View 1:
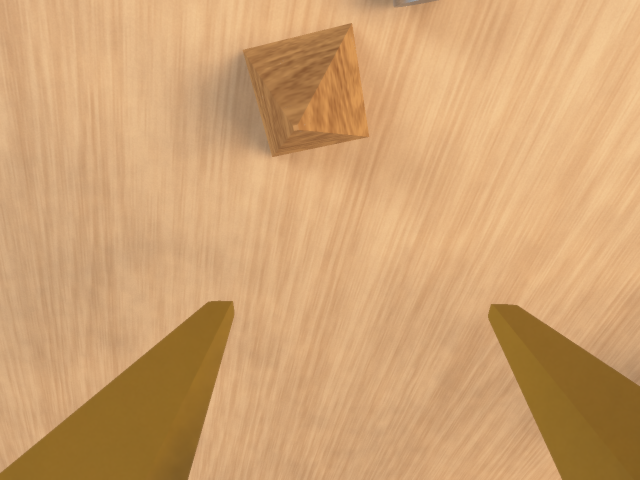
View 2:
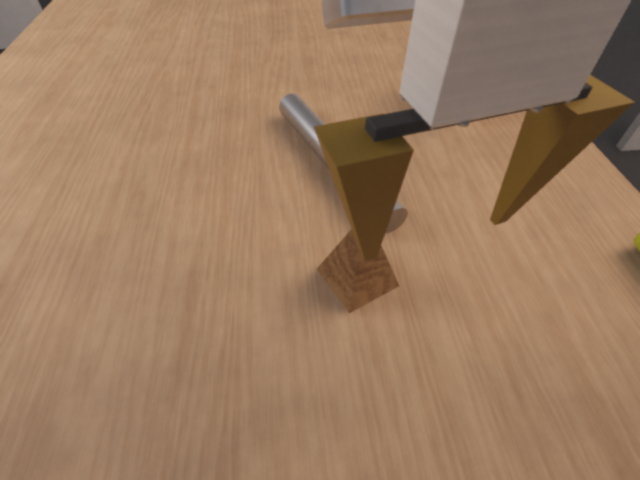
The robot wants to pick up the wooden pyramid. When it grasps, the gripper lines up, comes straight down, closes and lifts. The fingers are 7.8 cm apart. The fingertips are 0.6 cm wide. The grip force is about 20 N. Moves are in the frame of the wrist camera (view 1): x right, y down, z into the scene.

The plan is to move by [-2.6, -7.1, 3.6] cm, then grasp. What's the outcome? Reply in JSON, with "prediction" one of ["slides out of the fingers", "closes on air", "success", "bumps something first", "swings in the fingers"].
{"prediction": "success"}

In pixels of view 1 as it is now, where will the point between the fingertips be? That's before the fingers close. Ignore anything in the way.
[286, 115]

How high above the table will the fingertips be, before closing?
3.4 cm
